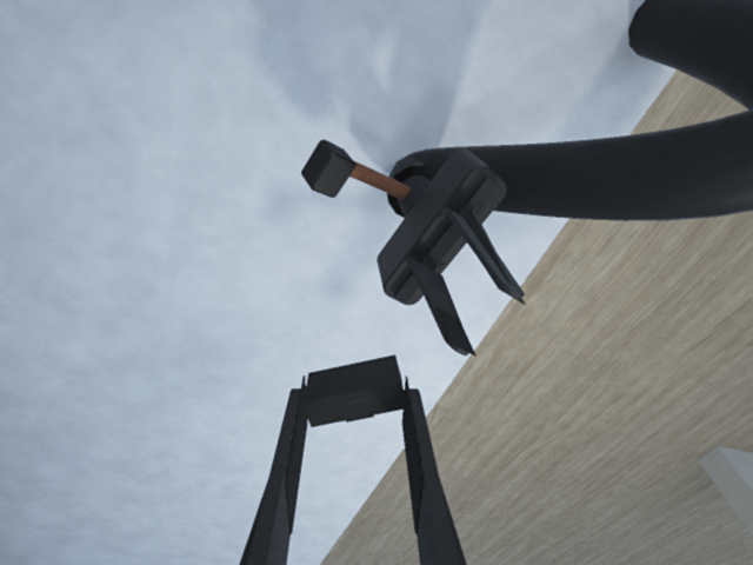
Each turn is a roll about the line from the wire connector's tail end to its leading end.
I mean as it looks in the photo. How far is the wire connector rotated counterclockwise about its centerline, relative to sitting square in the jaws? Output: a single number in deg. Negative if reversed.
15.1

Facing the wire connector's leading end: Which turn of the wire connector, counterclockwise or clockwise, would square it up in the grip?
counterclockwise

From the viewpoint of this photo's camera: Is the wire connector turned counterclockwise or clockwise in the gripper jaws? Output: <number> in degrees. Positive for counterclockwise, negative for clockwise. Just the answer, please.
15.1

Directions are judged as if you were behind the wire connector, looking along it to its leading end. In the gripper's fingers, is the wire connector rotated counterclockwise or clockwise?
counterclockwise
